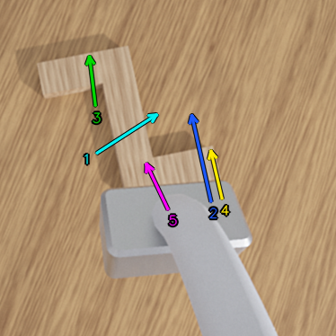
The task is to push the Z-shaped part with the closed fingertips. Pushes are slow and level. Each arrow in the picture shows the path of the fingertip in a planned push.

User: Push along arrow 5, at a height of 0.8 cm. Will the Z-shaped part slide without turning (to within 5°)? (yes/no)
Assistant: yes
